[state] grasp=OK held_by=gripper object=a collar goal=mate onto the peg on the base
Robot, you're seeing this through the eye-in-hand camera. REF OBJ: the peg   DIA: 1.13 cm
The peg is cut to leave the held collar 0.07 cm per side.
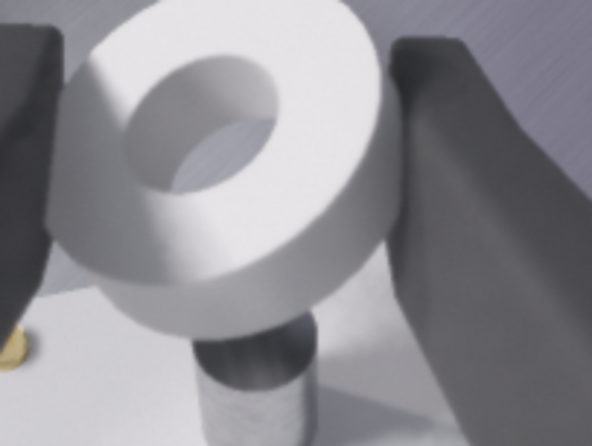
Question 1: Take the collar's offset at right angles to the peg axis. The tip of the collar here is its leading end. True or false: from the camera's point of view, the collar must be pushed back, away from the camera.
False
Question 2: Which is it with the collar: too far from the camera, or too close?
Too far from the camera, 2 mm.
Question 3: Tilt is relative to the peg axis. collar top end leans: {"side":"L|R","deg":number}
{"side":"L","deg":20.0}
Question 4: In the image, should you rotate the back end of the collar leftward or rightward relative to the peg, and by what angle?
Rightward, 20.0°
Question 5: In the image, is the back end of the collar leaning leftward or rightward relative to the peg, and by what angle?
Leftward, 20.0°
